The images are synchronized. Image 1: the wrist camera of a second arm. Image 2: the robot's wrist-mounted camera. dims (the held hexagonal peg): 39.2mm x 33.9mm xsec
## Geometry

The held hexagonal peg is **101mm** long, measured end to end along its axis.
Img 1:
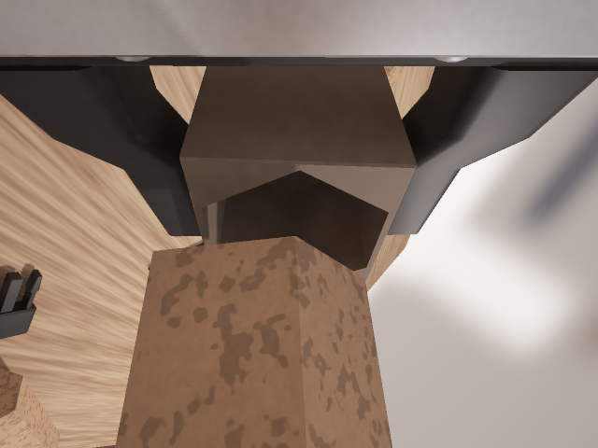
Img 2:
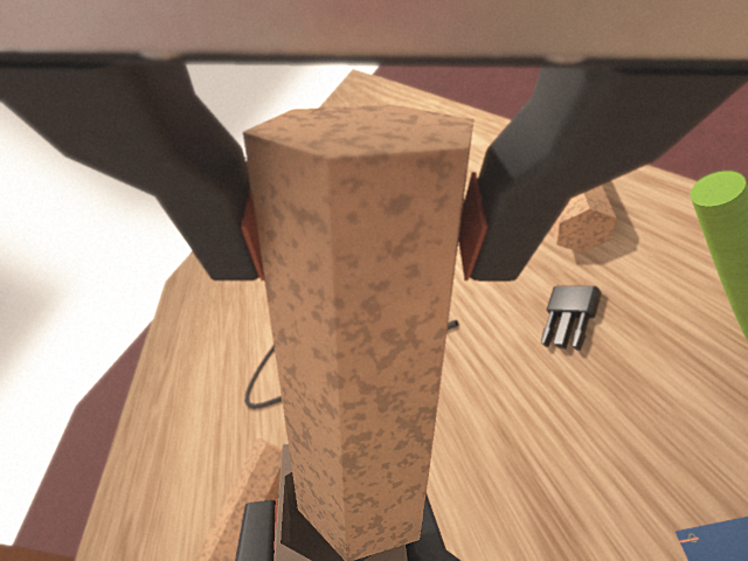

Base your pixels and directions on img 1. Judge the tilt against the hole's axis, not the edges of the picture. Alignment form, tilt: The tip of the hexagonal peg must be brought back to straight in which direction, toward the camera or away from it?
The tip must be brought back 6° away from the camera.
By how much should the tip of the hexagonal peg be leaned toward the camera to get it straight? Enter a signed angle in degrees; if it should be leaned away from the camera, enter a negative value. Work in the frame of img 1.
-6°
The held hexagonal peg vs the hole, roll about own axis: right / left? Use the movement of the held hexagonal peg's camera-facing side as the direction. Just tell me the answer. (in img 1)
right
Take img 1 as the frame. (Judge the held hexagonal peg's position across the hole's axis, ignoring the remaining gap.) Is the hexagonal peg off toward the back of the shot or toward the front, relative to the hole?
Toward the front
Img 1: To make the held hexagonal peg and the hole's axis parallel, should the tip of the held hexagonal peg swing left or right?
right
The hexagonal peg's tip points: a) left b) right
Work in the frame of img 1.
a
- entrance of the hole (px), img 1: (294, 241)
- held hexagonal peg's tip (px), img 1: (252, 288)
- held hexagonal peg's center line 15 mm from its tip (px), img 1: (251, 381)
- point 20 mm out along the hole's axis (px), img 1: (294, 338)
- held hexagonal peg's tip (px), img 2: (366, 490)
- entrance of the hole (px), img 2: (339, 503)
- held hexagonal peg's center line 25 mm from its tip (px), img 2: (366, 433)
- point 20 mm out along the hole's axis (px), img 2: (340, 470)
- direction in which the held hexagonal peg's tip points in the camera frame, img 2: [-0.01, 0.85, 0.53]
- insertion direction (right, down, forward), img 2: [-0.06, 0.79, 0.61]
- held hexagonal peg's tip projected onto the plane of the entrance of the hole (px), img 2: (364, 510)
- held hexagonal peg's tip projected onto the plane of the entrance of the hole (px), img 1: (257, 233)
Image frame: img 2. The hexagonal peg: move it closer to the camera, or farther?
Farther
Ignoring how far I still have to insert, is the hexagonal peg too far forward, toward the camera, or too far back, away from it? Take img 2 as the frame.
It's too far forward.
